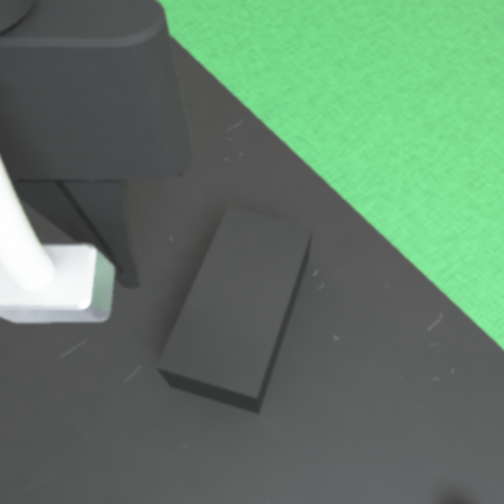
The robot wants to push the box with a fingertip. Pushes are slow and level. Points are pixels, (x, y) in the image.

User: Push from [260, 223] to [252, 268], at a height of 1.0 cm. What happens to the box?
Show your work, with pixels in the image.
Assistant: In the image, it goes mostly down.
The center of mass is at [242, 306]. Projected to the push's height, it's at [243, 313].
The push's line passes through the center of mass.
Pushing down, through the center of mass, slides it with almost no turn.
Answer: It slides along with almost no turn.
